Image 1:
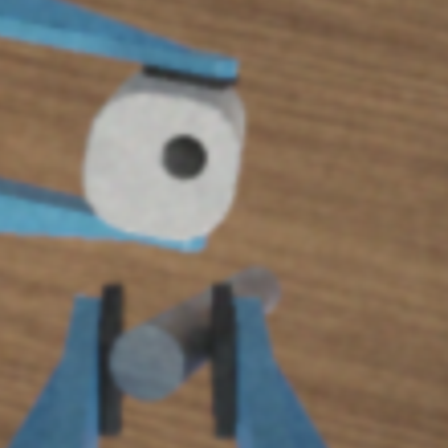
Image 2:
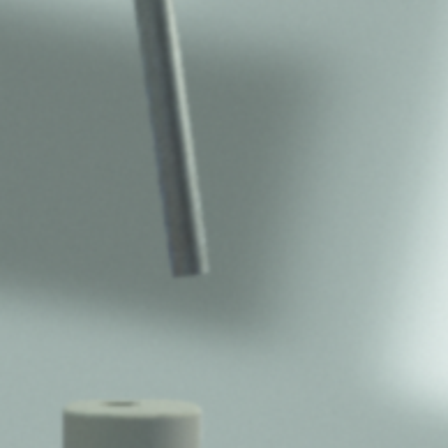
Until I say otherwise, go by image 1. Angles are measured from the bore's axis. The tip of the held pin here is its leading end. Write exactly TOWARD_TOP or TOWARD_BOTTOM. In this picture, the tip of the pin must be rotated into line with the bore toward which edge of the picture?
TOWARD_TOP

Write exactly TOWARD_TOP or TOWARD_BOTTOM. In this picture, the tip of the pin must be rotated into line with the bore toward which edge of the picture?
TOWARD_TOP

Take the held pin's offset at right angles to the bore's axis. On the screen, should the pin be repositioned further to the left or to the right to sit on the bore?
It should be repositioned further to the left.

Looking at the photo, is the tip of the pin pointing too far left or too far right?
It's pointing too far right.

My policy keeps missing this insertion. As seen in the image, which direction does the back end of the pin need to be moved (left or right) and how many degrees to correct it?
Right, 6.6 degrees

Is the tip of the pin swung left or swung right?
It's swung right.

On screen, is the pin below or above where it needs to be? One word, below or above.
below

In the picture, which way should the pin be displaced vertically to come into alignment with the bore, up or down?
Up

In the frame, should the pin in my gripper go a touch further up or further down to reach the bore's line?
up
